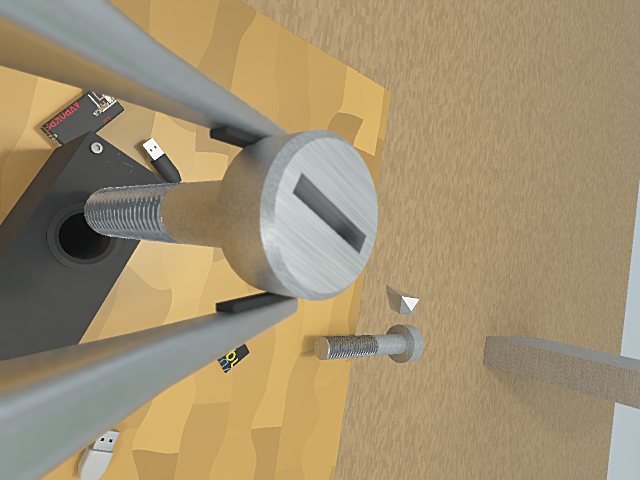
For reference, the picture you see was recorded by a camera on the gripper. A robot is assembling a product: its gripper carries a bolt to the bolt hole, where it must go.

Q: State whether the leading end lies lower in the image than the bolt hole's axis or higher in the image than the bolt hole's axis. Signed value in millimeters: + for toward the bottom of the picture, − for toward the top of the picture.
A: -10.7

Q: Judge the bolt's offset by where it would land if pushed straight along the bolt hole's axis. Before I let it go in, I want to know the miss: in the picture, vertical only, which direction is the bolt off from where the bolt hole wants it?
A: Up

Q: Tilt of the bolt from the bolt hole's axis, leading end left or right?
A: Left

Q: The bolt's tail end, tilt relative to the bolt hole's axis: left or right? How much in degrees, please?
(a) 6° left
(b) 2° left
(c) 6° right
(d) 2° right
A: c
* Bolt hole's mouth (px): [86, 236]
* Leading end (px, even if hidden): [108, 211]
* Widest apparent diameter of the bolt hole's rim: 53 px
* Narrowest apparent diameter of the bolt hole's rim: 47 px
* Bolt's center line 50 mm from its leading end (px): [168, 213]
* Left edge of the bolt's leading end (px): [85, 212]
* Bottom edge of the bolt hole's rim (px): [87, 260]
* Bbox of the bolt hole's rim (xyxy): [59, 212, 112, 260]
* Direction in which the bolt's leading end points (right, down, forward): [-0.73, -0.05, 0.68]
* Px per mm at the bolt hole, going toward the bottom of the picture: 2.3
